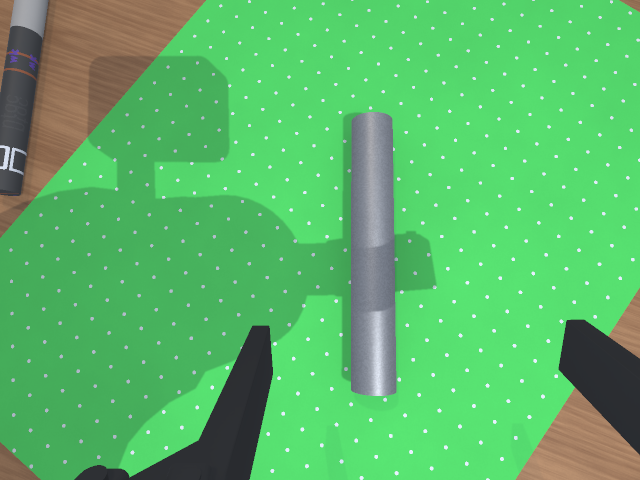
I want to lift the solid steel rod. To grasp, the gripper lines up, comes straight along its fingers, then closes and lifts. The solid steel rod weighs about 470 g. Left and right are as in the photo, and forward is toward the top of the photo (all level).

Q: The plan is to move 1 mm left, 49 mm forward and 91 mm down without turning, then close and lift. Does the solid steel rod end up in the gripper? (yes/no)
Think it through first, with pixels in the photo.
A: Open fingertips: (296, 236) and (452, 232)
Their height above the table: 9 mm
Way in: clear.
The fingers overlap it by 19 mm from their tips.
Width at the pads: 23 mm
Once gripped, the pads press on it head-on.
Weight: about 470 g
Center of mass: (372, 249)
The pads can hold that.
Answer: yes

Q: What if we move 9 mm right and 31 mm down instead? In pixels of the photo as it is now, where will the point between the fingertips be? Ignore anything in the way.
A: (420, 337)

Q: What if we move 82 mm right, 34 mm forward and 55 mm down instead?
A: (572, 254)

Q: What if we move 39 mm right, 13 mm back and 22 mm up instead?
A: (611, 420)

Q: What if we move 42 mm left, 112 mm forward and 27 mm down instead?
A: (288, 57)

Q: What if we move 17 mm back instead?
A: (417, 408)

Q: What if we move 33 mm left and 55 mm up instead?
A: (278, 394)

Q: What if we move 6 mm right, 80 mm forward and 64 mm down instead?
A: (394, 162)

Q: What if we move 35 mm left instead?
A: (297, 347)
